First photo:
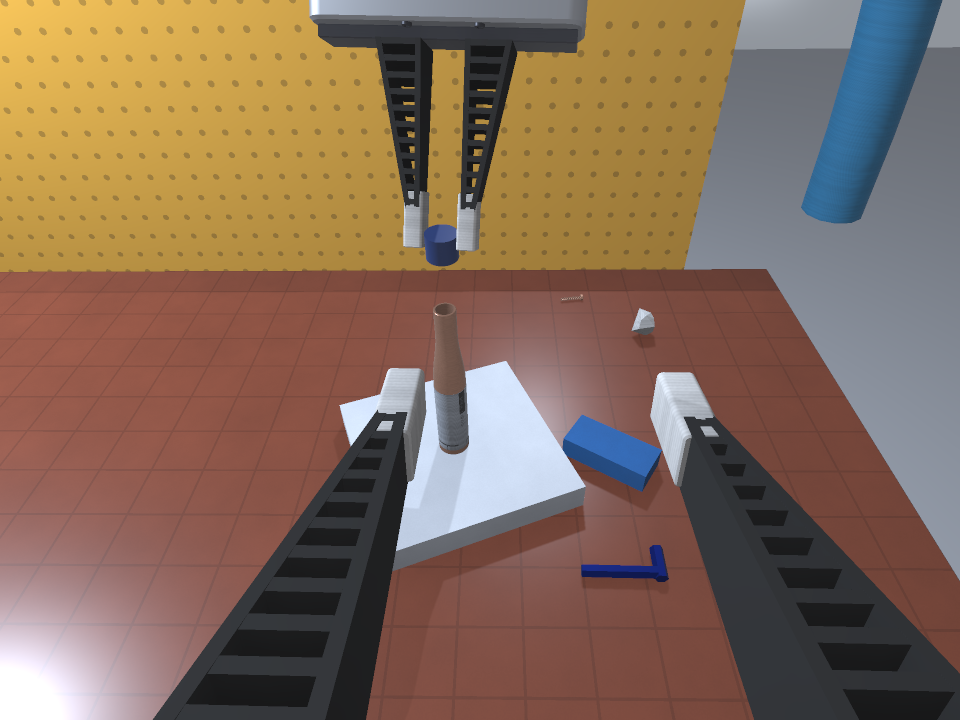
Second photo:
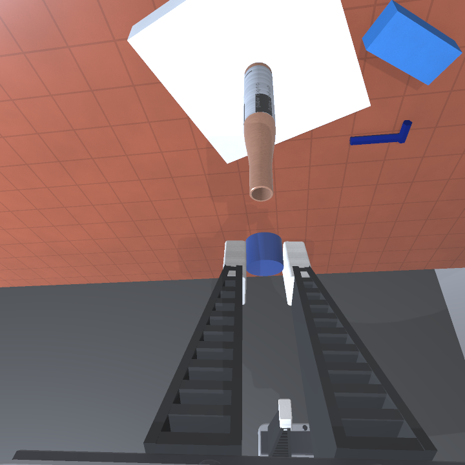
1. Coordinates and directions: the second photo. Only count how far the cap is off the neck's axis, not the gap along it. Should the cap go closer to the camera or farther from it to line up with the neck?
Farther
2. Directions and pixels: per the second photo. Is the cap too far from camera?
No
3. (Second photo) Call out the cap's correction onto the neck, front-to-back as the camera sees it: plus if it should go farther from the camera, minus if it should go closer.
+3 mm
